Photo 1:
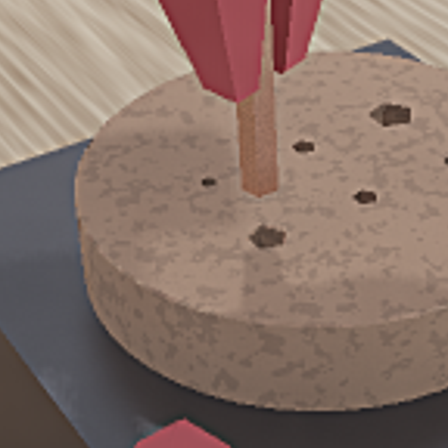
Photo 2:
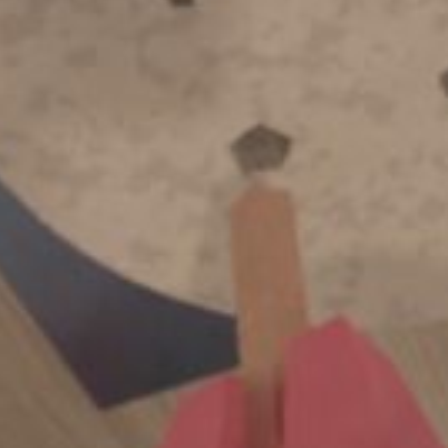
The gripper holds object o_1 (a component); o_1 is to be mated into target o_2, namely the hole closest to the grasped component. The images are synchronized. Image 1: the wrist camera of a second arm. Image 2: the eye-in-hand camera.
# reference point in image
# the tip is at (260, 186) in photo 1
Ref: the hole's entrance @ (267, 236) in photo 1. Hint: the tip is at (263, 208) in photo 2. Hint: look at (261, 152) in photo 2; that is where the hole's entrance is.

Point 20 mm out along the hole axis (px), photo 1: (264, 155)
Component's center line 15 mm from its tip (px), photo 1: (257, 123)
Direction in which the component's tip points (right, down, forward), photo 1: [0.00, 0.83, 0.56]
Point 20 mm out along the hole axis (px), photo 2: (277, 269)
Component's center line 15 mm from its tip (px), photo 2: (273, 304)
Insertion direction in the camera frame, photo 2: [-0.04, -0.68, 0.73]
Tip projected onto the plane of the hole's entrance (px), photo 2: (254, 143)
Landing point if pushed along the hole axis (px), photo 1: (262, 232)
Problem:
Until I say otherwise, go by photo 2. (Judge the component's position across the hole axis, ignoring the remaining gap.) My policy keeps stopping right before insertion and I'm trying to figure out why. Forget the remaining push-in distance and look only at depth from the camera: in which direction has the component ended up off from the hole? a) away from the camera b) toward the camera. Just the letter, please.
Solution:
b
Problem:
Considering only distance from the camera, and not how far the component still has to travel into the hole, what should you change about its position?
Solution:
Move it farther from the camera
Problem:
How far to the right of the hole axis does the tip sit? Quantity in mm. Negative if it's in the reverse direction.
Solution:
-1
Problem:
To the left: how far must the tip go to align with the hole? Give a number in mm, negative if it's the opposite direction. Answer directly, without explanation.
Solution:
-1
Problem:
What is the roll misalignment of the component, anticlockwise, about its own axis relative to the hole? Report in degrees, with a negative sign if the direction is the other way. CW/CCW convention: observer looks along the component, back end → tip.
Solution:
16
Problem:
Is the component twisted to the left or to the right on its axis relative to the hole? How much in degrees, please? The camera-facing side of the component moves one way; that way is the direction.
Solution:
Left, 16°
